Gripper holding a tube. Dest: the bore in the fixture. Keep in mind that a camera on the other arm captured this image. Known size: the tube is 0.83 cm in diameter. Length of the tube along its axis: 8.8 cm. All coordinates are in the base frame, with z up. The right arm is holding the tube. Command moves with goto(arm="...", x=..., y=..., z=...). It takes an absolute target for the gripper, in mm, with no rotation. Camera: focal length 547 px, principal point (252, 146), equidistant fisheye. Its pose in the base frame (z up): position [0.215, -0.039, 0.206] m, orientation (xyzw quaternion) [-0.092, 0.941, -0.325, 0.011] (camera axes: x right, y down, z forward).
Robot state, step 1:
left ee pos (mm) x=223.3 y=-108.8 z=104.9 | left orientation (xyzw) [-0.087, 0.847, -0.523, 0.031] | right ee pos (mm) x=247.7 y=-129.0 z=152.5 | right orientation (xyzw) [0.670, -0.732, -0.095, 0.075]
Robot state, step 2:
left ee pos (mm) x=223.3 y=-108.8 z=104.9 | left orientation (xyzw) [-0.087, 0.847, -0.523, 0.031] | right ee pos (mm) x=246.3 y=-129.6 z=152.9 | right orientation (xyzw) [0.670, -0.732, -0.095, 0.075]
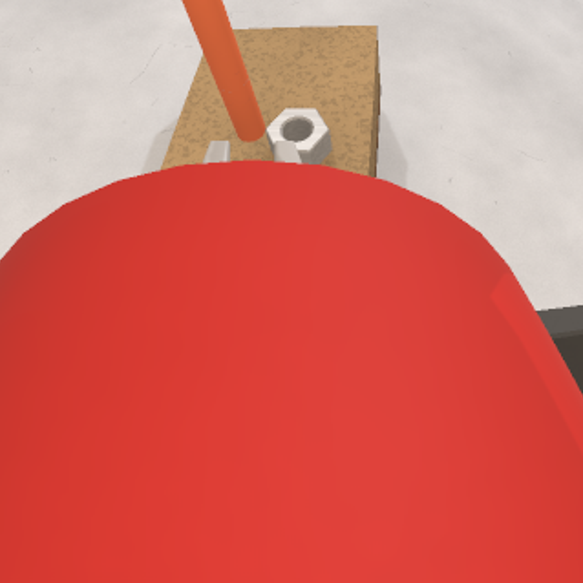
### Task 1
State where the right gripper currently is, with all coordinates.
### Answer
x=246.3 y=-129.6 z=152.9

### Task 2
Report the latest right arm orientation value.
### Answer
[0.670, -0.732, -0.095, 0.075]

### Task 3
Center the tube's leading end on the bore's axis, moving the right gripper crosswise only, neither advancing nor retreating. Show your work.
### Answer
Now at x=246.3 y=-129.6 z=152.9
Move by x=-10.7 y=-7.0 z=2.6
x: 246.3 - 10.7 = 235.6
y: -129.6 - 7.0 = -136.6
z: 152.9 + 2.6 = 155.5
Answer: goto(arm="right", x=235.6, y=-136.6, z=155.5)
